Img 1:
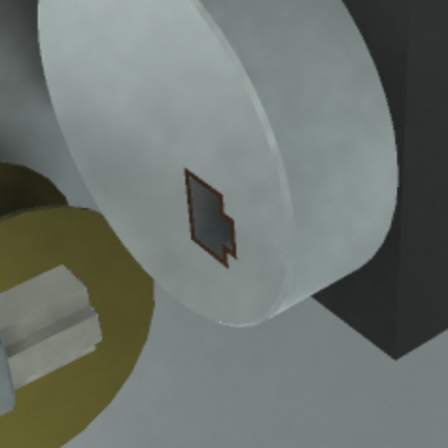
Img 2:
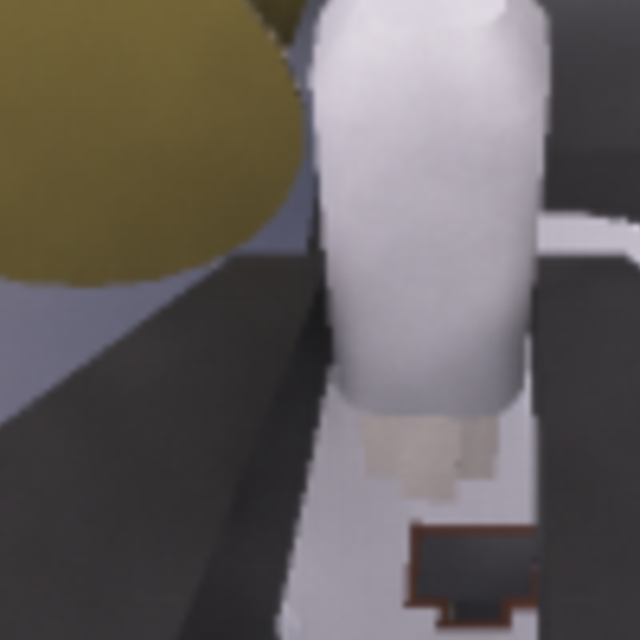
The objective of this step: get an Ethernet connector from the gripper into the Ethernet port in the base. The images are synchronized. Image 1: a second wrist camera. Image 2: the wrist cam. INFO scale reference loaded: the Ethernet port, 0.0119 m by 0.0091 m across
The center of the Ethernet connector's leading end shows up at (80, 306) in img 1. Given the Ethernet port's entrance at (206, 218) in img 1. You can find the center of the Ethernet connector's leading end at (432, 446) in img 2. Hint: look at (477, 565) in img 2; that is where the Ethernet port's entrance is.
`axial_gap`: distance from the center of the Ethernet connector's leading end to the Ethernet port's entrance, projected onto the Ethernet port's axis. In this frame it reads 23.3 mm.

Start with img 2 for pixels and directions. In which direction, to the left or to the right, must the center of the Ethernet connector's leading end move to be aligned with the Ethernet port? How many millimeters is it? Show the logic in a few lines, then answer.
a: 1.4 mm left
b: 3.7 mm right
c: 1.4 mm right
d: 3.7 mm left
Leading end at (432, 446), Ethernet port at (477, 565)
Gap along the axis ≈ 23.3 mm
Pushed straight in, it lands at (440, 570)
Its miss has a component of 36.5 px to the left
Scale that way ≈ 9.87 px/mm
Offset = 36.5 / 9.87 = 3.7 mm
=> b

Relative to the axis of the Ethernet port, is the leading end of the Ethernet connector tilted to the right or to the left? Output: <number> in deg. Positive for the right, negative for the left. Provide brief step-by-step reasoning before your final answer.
Leading end at (432, 446)
50 mm back along its center line: (432, 42)
If it were straight, that would be at (403, 41)
The difference has a component of 29.1 px to the right
At about 15.13 px/mm, that's 29.1 / 15.13 = 1.9 mm
Its back end leans asin(1.9 / 50) = 2° that way, so its leading end points to the left
=> -2
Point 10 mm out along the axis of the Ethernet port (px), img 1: (151, 246)
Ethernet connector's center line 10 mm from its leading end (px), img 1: (20, 335)
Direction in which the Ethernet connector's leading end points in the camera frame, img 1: [0.88, -0.36, 0.32]
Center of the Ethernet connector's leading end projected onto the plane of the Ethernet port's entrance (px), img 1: (210, 238)

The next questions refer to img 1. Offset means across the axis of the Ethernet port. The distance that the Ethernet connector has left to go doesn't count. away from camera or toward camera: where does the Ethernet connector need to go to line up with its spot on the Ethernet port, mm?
toward camera, 2.2 mm

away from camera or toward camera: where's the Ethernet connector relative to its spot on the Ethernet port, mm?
away from camera, 2.2 mm
